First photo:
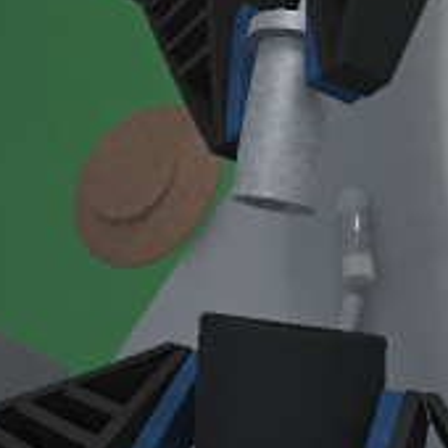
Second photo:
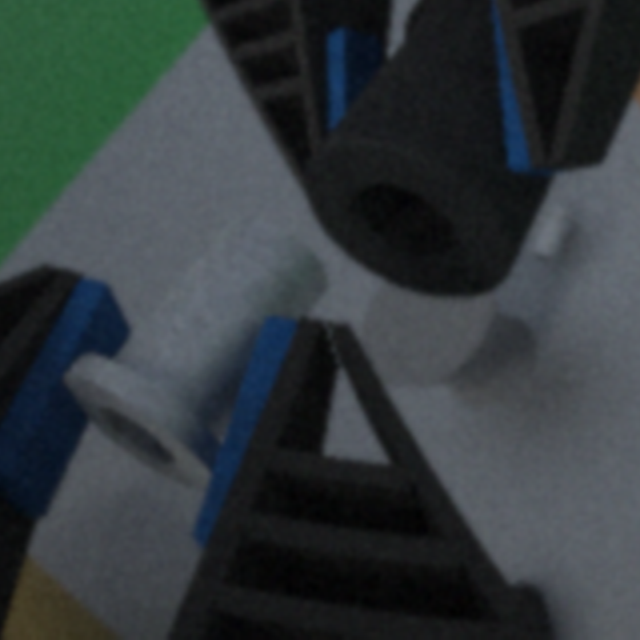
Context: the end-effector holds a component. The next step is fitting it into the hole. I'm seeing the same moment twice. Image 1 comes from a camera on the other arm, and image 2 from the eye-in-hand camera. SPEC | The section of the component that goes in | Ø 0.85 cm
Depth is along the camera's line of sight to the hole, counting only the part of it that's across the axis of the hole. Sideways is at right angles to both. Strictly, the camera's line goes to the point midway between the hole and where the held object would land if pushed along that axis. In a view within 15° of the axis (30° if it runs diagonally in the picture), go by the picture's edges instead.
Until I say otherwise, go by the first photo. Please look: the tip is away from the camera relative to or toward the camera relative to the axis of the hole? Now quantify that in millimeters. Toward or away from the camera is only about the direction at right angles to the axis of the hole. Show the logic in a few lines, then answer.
The first photo: tip at (273, 205), hole at (293, 326)
The second photo: tip at (277, 258), hole at (402, 227)
Let g be the gap along the axis, d the offset away from the first photo's camera, and s the offset to the right in the first photo
s ≈ -3.0 mm
In the first photo it looks 11.4 mm out along the axis: 1.0 g + 0.04 d = 11.4
In the second photo it looks -6.4 mm across the axis (right is positive): 0.99 d - 0.14 s = -6.4
Solving: g = 11.7 mm, d = -6.9 mm
Answer: 6.9 mm toward

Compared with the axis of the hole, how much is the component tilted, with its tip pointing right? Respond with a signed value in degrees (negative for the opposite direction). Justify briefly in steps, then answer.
Tip at (273, 205)
10 mm back along its center line: (287, 109)
If it were straight, that would be at (287, 109)
The difference has a component of 0.0 px left
At about 9.71 px/mm, that's 0.0 / 9.71 = 0.0 mm
Its back end leans asin(0.0 / 10) = 0° that way
Answer: 0

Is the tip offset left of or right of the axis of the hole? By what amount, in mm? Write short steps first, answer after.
Tip at (273, 205), hole at (293, 326)
Gap along the axis ≈ 11.6 mm
Pushed straight in, it lands at (262, 324)
Its miss has a component of 30.6 px left
Scale that way ≈ 10.19 px/mm
Offset = 30.6 / 10.19 = 3.0 mm
Answer: 3.0 mm left
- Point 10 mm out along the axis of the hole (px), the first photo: (300, 234)
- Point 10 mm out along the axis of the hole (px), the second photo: (348, 310)
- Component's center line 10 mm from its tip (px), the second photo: (204, 351)
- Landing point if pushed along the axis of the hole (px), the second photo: (349, 163)

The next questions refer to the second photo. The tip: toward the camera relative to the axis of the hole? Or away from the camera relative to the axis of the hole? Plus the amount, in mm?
3.6 mm toward
